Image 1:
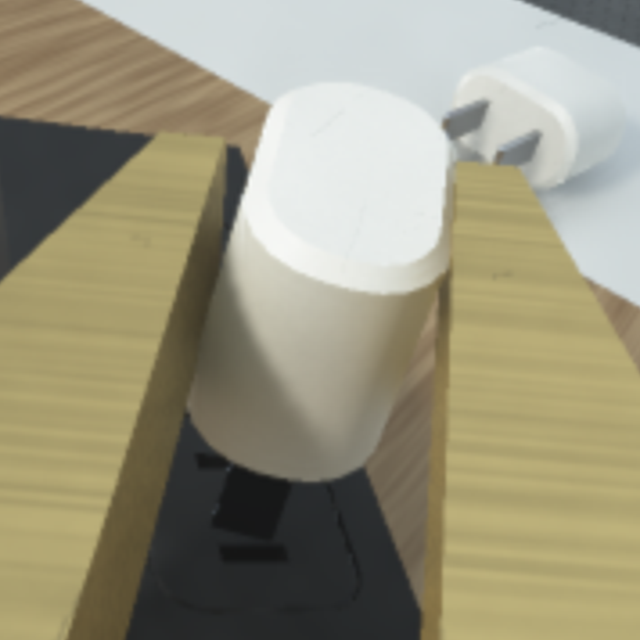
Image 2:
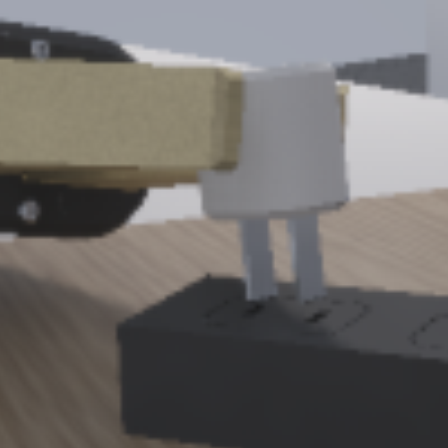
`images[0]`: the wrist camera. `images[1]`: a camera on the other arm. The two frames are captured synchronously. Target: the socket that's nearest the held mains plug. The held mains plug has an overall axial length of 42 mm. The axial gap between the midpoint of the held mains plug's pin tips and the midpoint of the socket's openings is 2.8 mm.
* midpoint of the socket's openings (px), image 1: (240, 505)
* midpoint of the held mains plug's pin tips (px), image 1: (252, 480)
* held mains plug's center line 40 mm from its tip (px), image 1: (355, 185)
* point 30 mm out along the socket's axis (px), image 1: (330, 266)
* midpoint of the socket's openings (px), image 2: (285, 313)
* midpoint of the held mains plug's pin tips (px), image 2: (286, 300)
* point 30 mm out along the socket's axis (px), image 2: (280, 153)
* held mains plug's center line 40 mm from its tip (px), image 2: (260, 81)
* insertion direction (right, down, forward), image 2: [0.04, 0.97, 0.23]
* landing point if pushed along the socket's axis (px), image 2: (287, 315)
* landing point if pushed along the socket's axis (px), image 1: (244, 501)
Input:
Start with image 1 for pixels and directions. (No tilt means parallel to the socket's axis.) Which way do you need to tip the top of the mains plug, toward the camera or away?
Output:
away
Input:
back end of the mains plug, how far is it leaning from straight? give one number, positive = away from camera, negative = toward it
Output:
-9°
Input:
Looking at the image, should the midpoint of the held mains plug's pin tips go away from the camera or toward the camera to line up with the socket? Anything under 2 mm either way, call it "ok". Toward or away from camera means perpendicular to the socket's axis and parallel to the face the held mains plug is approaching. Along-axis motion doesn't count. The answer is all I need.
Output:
ok
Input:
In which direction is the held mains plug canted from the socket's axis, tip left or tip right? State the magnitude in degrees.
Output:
right, 1 deg
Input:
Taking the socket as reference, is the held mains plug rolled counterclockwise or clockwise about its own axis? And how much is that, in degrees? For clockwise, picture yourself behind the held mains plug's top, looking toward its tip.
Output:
clockwise, 21 deg
